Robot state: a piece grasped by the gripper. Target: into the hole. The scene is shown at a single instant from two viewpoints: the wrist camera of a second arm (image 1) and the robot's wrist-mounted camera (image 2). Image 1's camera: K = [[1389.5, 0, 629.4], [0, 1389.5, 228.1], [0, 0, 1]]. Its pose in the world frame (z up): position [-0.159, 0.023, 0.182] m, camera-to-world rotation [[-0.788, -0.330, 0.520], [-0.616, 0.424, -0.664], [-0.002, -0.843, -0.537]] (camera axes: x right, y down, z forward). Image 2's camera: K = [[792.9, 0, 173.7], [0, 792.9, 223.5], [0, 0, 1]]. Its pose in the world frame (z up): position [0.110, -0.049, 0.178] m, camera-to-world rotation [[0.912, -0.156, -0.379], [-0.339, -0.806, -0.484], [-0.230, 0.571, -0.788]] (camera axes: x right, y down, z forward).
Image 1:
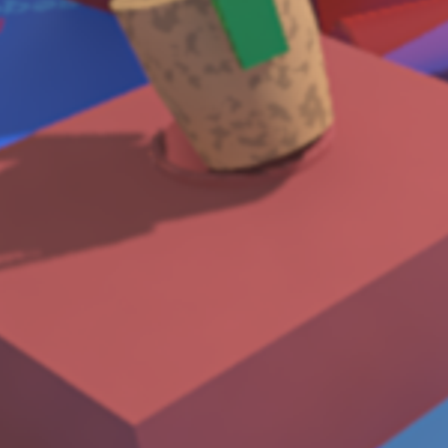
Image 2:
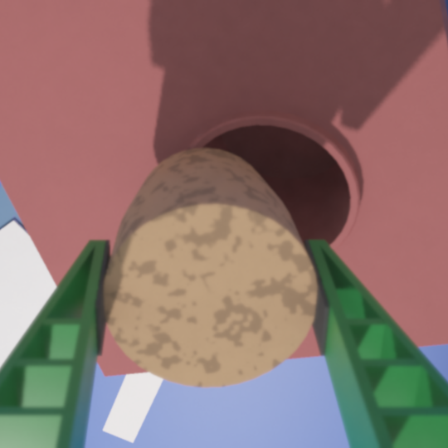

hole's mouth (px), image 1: [242, 132]
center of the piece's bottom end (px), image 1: [269, 137]
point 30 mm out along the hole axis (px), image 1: [220, 1]
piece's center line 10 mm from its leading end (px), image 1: [251, 93]
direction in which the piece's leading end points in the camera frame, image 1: [0.26, 0.87, 0.43]
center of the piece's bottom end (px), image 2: [203, 210]
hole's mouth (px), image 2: [265, 198]
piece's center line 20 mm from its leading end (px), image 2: [206, 256]
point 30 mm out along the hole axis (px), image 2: [242, 291]
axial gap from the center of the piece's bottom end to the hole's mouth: 4.0 mm
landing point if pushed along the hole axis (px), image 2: [206, 199]
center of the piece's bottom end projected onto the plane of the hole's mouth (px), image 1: [272, 154]

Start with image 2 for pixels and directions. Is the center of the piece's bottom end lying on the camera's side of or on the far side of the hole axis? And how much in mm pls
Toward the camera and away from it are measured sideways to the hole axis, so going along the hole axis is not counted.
4.6 mm to the far side

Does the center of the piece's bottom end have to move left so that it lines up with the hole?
no

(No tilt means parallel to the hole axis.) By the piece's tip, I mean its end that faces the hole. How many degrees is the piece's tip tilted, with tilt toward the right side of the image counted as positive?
-11°

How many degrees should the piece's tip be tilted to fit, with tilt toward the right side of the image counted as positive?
11°

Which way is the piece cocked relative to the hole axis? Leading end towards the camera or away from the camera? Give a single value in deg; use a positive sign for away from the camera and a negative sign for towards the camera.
12

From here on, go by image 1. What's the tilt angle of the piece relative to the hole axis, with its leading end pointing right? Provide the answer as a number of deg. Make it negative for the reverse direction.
12

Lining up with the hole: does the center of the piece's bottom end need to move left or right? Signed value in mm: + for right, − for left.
-5.2

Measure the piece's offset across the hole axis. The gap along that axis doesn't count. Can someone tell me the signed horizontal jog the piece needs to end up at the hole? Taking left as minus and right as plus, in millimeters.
-5.2 mm

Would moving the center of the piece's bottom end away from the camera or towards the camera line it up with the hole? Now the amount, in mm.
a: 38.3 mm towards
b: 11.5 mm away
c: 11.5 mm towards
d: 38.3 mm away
b

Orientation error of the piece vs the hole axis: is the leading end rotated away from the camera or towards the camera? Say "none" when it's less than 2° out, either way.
towards

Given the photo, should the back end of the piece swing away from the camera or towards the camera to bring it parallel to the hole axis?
towards
